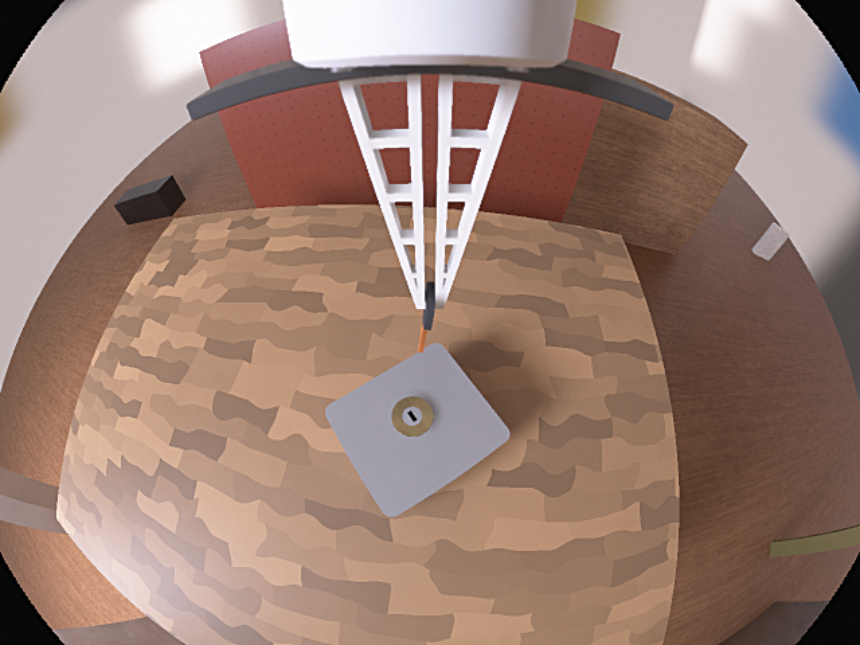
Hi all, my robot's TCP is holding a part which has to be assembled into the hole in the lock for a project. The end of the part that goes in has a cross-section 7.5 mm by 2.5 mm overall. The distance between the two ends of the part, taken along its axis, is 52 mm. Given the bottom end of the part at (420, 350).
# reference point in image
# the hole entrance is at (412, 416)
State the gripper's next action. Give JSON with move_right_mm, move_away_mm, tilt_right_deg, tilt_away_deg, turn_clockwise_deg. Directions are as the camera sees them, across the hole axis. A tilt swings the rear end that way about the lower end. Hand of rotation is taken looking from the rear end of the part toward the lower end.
{"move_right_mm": -10.2, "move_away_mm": -30.6, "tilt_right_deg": -8, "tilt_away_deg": -5, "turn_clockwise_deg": -34}
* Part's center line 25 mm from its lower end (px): (425, 325)
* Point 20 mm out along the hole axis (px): (410, 408)
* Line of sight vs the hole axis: 14 deg
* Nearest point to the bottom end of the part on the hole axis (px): (408, 400)
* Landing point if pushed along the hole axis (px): (421, 373)
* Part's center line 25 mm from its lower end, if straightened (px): (419, 329)
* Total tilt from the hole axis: 9 deg
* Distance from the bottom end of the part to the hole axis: 32.2 mm
